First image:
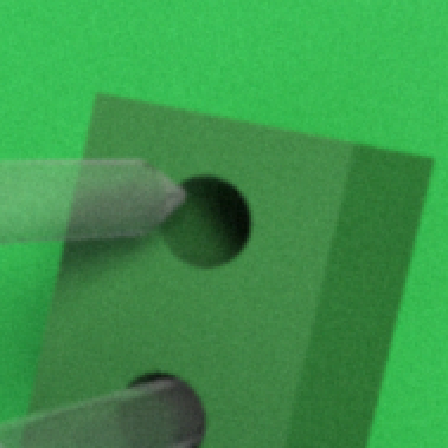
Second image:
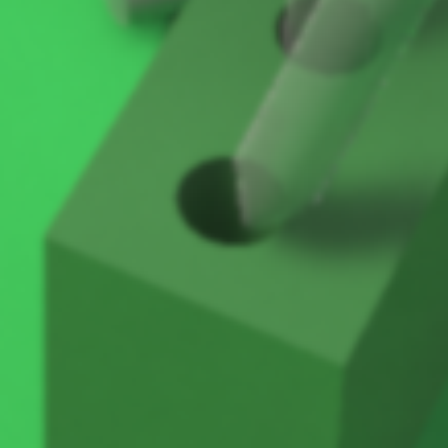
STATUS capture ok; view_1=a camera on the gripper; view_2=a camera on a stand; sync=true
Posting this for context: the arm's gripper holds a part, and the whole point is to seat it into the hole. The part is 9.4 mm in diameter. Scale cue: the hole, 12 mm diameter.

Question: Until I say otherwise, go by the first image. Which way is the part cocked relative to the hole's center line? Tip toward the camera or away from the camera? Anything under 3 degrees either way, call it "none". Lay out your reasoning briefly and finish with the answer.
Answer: If it were straight, the part would be seen about 21° from end-on
It's seen about 37° from end-on
Its tail end leans 37 - 21 = 16° away from the camera, so its tip points toward the camera
Answer: toward
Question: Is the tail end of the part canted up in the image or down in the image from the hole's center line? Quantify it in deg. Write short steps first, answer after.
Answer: Tip at (177, 195)
20 mm back along its center line: (71, 199)
If it were straight, that would be at (113, 192)
The difference has a component of 7.5 px down in the image
At about 8.56 px/mm, that's 7.5 / 8.56 = 0.9 mm
Its tail end leans asin(0.9 / 20) = 3° that way, so its tip points up in the image
Answer: down, 3 degrees
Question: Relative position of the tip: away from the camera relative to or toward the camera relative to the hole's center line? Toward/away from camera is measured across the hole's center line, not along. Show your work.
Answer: The first image: tip at (177, 195), hole at (205, 221)
The second image: tip at (253, 220), hole at (231, 201)
Let g be the gap along the axis, d the offset away from the first image's camera, and s the offset downward in the first image
s ≈ -3.2 mm
In the first image it looks 3.3 mm out along the axis: 0.33 g + 0.94 d + 0.03 s = 3.3
In the second image it looks -1.8 mm out along the axis: 0.62 g - 0.13 d + 0.77 s = -1.8
Solving: g = 1.7 mm, d = 3.0 mm
Answer: away
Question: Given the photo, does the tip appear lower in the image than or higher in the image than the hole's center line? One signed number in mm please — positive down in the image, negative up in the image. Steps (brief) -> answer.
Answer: Tip at (177, 195), hole at (205, 221)
Gap along the axis ≈ 1.8 mm
Pushed straight in, it lands at (182, 195)
Its miss has a component of 25.3 px up in the image
Scale that way ≈ 7.8 px/mm
Offset = 25.3 / 7.8 = 3.2 mm
Answer: -3.2
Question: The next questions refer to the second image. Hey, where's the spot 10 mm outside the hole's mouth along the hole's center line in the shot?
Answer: (234, 140)
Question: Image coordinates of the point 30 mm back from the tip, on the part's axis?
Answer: (349, 47)
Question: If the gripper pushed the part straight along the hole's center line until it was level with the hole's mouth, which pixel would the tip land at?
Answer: (253, 231)
